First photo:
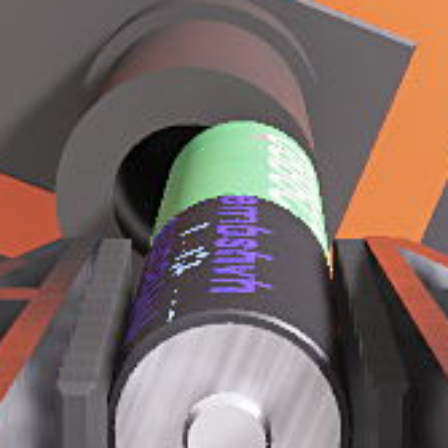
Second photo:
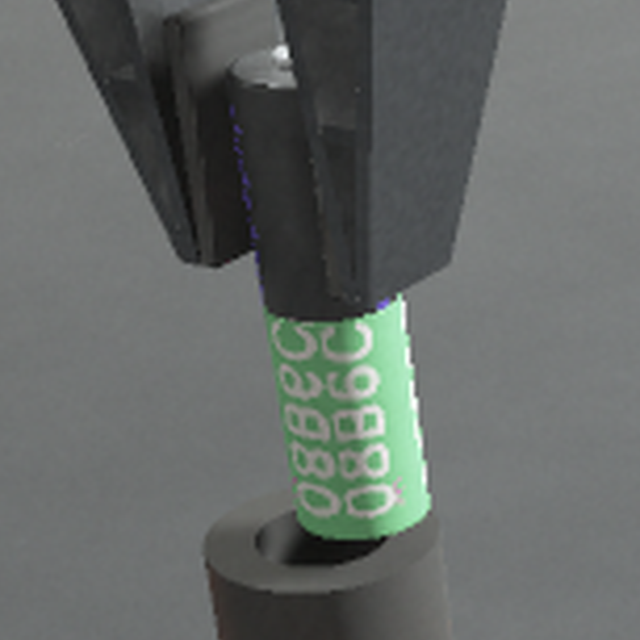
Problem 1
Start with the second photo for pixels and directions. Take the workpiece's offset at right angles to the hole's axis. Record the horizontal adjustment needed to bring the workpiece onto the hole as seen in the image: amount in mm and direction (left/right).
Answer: 4.8 mm left

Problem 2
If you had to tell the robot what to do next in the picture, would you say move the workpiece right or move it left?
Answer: I'd say move it left.

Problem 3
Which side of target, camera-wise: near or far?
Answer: Near.

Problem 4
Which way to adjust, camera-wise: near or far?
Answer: Far.

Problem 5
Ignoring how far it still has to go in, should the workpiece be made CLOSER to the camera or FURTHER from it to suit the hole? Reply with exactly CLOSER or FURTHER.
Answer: FURTHER
